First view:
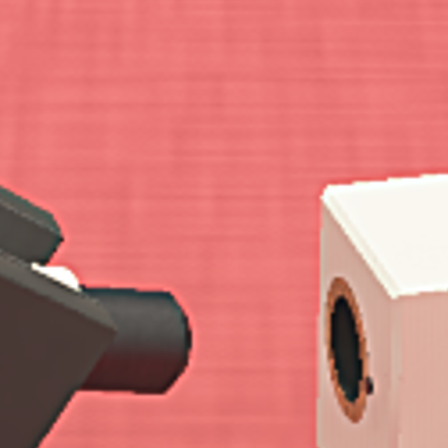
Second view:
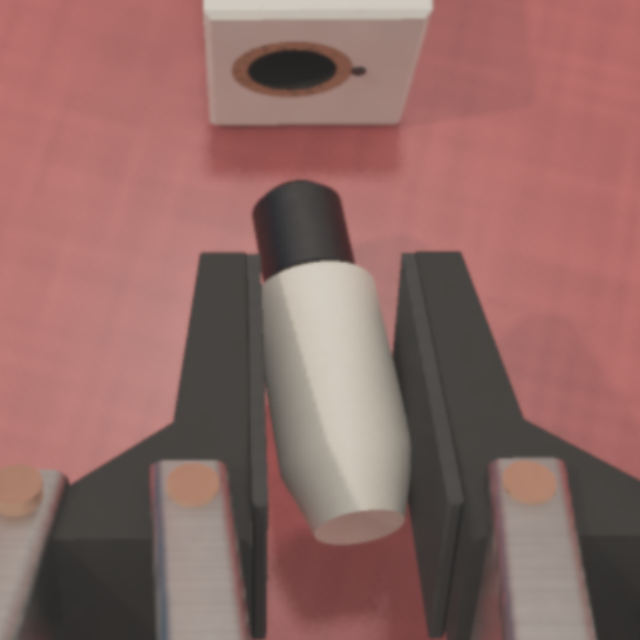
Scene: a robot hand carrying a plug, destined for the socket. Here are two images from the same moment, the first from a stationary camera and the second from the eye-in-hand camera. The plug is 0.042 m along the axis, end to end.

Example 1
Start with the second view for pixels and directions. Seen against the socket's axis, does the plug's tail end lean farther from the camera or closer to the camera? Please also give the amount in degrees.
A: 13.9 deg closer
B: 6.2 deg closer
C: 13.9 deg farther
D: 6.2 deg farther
A

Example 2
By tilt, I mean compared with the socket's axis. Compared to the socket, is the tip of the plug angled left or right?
Left.

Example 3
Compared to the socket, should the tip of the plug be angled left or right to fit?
Right.

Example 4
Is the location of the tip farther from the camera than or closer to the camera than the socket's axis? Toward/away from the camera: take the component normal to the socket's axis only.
Closer

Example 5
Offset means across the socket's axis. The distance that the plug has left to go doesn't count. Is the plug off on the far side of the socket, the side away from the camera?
No
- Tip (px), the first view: [175, 343]
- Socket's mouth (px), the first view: [346, 349]
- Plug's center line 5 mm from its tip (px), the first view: [133, 341]
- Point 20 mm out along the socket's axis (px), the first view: [166, 370]
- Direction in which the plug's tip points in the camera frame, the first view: [0.87, 0.07, 0.48]
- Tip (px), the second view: [294, 198]
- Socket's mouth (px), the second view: [292, 70]
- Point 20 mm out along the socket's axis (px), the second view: [295, 214]
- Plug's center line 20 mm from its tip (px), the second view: [322, 341]
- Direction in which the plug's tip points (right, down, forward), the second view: [-0.14, -0.82, 0.56]
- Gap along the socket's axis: 19.0 mm
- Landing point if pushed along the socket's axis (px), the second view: [291, 59]
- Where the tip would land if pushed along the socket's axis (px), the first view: [346, 324]
